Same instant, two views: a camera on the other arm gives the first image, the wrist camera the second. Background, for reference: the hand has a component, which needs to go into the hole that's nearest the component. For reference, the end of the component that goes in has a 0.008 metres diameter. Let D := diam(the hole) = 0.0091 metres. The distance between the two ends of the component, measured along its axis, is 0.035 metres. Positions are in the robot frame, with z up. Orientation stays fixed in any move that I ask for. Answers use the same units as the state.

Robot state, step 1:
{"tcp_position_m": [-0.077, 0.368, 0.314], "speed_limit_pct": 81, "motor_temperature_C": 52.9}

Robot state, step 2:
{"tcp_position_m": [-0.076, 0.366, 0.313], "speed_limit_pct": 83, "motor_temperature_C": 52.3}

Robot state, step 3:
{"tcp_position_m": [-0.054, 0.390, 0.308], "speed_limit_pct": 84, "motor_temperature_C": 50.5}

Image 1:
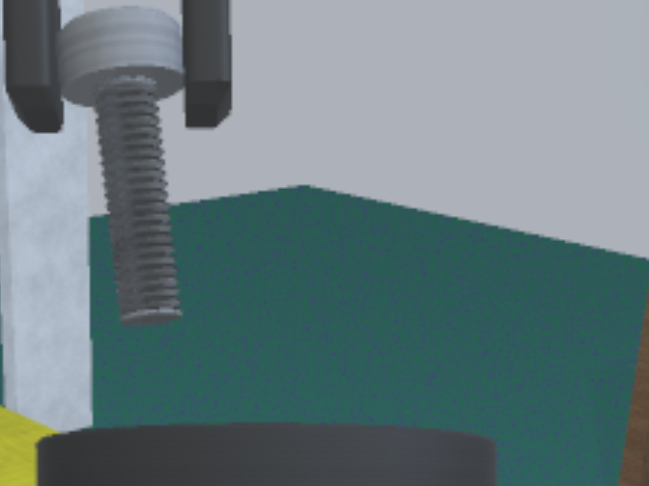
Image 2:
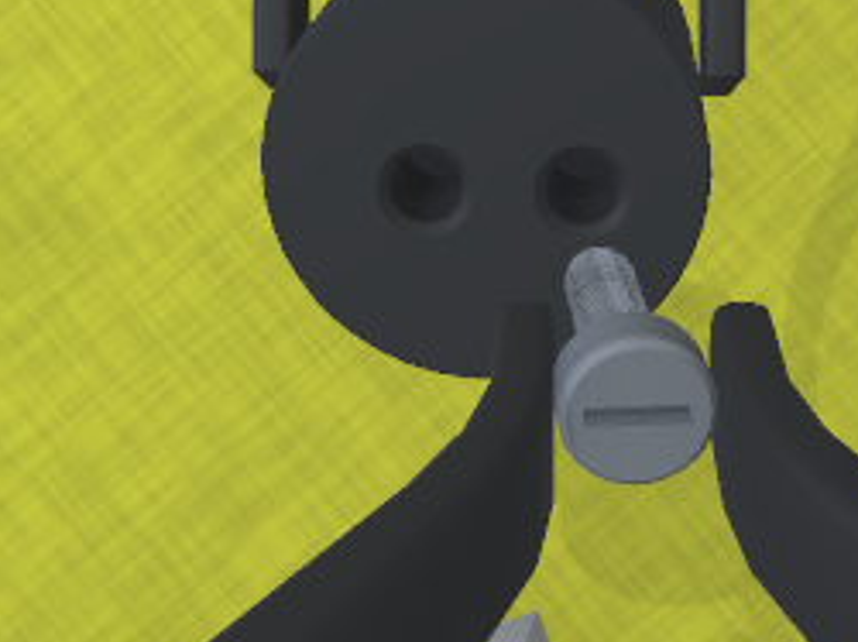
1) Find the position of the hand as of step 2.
[-0.076, 0.366, 0.313]
